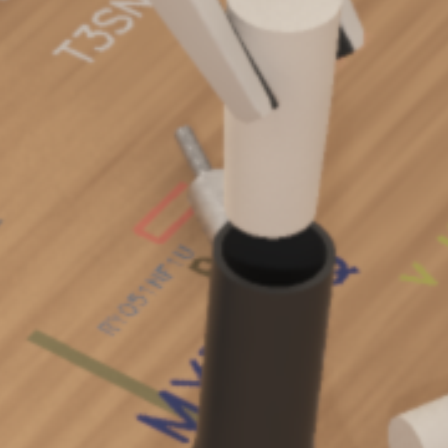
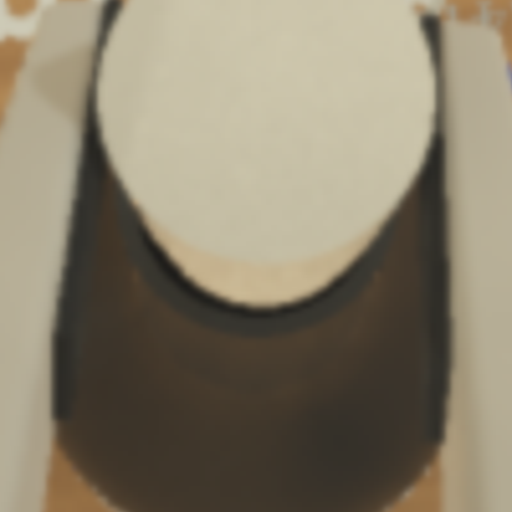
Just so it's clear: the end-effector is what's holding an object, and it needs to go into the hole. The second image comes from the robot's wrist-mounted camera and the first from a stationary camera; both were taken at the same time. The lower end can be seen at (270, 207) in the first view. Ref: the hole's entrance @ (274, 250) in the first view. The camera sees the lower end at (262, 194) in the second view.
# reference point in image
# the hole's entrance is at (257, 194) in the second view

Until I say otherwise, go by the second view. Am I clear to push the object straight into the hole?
No. Move the object 1 mm toward the top of the picture. Then push it straight in.
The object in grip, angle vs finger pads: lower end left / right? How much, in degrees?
0.1° right
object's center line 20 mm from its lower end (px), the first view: (277, 105)
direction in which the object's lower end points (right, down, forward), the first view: [0.00, 0.70, 0.72]
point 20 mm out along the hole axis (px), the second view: (259, 142)
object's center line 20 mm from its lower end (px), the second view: (263, 151)
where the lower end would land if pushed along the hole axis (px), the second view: (260, 214)
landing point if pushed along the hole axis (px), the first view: (266, 247)
